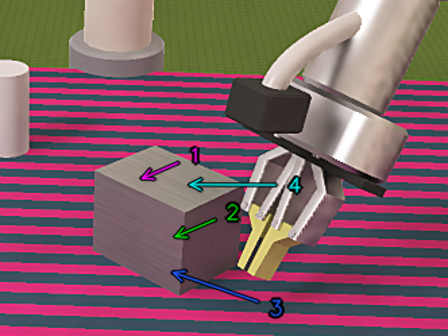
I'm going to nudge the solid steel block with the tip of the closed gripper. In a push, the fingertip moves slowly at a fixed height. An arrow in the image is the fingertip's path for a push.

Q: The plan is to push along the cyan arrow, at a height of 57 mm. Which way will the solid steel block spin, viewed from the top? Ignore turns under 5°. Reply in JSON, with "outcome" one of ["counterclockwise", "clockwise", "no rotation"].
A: {"outcome": "clockwise"}
